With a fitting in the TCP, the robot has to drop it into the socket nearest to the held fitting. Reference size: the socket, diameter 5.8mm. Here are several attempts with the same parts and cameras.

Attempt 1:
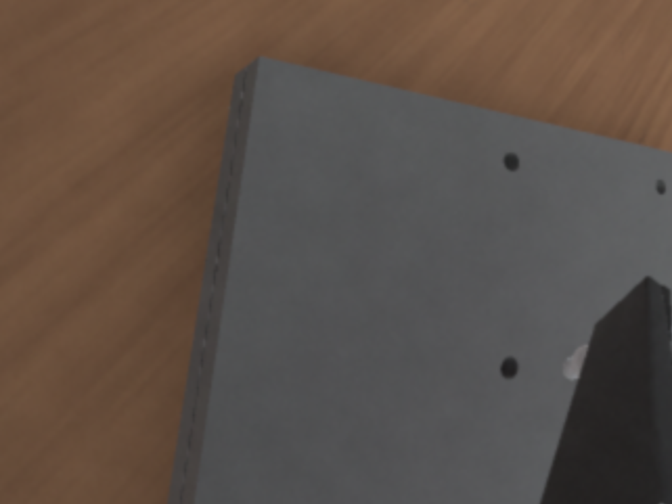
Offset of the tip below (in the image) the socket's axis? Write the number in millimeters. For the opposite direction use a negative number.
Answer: 0.4
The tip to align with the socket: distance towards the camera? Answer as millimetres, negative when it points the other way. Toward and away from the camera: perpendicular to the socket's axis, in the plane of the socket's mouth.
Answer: 1.5
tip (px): [571, 368]

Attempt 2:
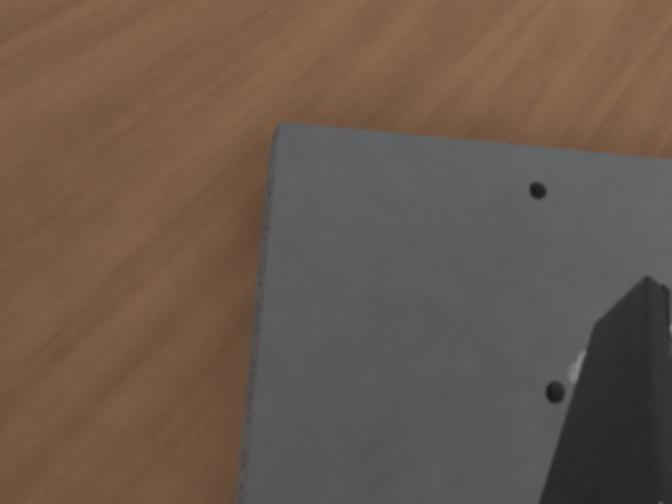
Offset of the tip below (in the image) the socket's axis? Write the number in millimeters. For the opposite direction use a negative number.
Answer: -3.2
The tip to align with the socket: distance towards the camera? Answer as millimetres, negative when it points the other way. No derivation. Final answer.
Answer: -2.3
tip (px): [576, 372]

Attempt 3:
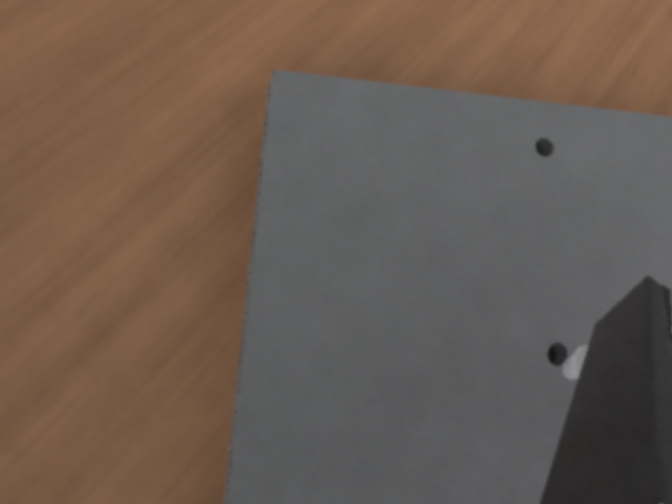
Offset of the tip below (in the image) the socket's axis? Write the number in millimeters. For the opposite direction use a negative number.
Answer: 4.0
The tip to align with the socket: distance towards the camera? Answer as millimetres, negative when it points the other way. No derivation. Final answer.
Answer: -0.3
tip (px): [571, 368]

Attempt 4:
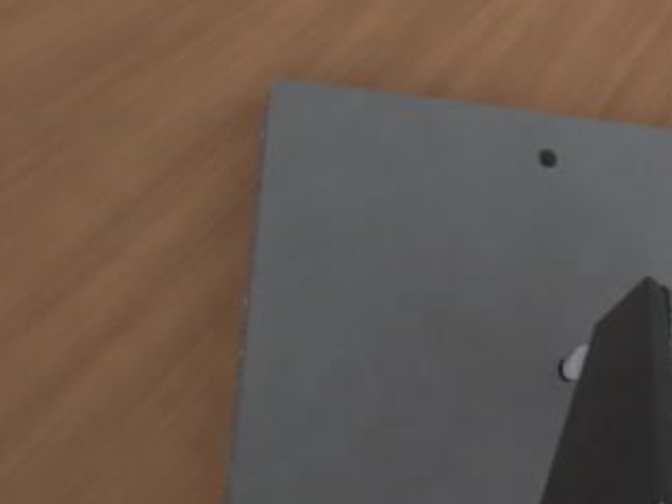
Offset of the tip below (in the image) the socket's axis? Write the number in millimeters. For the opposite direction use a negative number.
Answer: 0.0
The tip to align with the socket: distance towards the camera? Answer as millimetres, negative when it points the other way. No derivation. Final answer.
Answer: 0.0
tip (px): [571, 368]

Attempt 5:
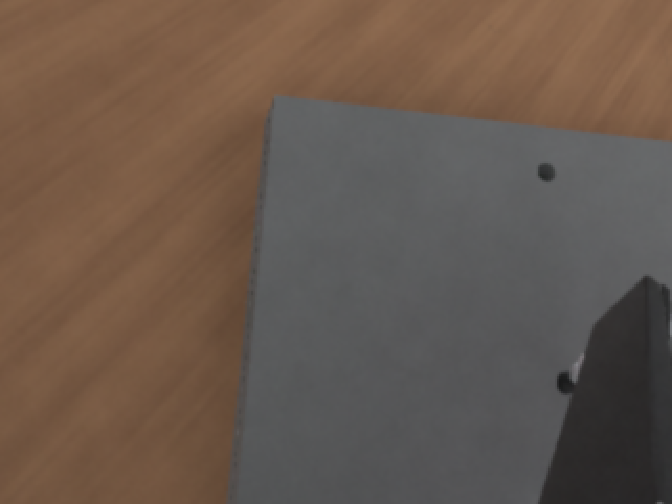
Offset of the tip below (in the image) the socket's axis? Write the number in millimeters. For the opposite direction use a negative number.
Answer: -1.2
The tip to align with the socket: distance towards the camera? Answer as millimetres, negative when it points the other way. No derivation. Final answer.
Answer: 0.8
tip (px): [578, 373]
